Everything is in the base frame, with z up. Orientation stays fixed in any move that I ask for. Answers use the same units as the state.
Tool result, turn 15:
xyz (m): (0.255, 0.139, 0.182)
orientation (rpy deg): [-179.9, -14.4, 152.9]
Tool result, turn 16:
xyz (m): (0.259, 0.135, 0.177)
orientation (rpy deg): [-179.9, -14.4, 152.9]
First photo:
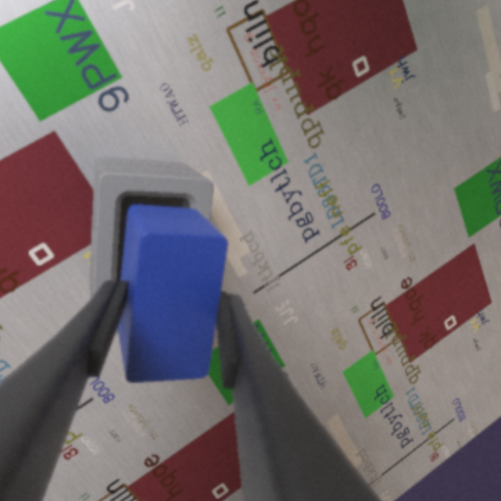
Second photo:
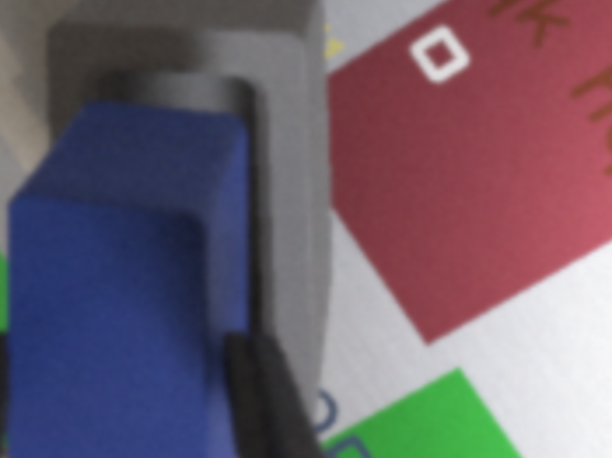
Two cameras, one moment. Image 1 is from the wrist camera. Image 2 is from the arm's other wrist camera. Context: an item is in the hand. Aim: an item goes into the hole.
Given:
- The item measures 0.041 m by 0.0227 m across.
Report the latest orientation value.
[-179.9, -14.4, 152.9]
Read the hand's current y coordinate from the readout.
0.135
